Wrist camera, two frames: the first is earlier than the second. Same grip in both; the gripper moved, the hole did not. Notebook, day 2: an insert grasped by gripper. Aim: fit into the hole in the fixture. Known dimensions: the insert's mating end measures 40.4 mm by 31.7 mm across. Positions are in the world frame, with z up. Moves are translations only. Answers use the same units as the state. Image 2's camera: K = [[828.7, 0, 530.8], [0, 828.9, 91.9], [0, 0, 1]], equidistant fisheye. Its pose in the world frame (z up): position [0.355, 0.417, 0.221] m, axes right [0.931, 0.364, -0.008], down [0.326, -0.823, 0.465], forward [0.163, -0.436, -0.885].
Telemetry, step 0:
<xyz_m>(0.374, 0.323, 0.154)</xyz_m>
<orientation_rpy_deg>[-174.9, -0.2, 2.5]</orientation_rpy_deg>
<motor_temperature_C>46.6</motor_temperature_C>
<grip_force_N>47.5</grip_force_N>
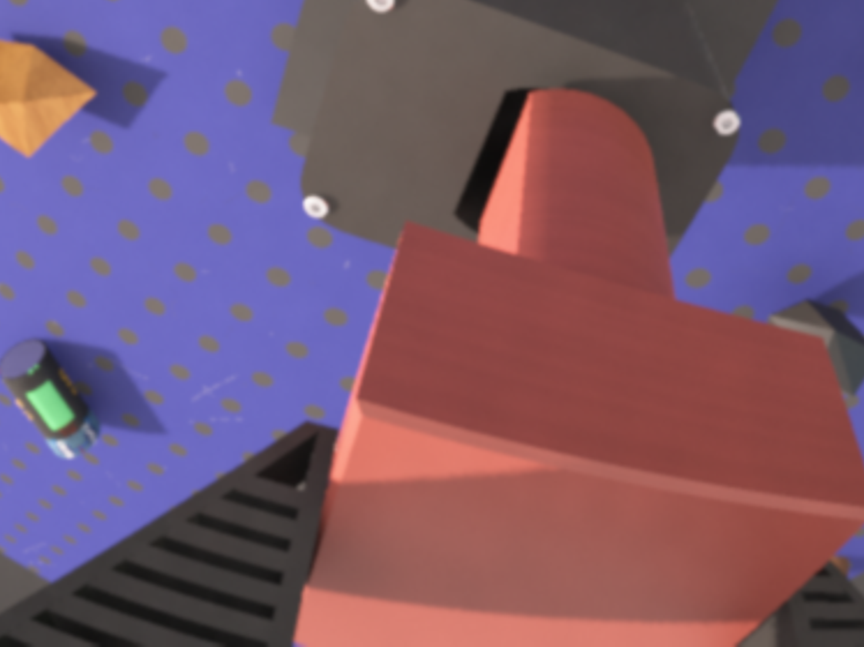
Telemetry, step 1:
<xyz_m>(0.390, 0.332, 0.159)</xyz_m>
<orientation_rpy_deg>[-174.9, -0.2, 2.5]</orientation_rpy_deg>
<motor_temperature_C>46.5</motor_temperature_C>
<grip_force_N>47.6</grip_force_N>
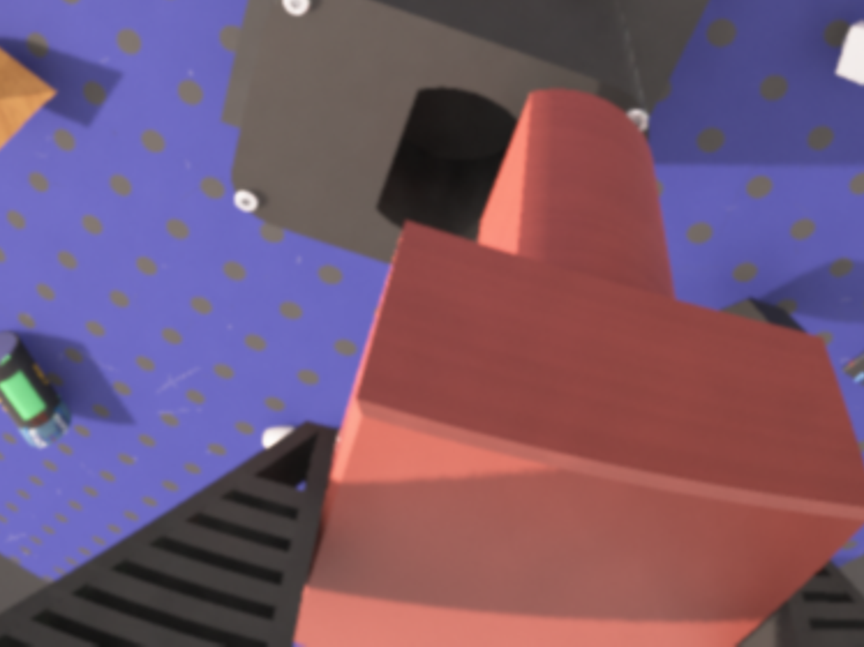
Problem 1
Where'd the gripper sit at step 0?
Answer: (0.374, 0.323, 0.154)

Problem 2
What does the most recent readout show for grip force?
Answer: 47.6 N
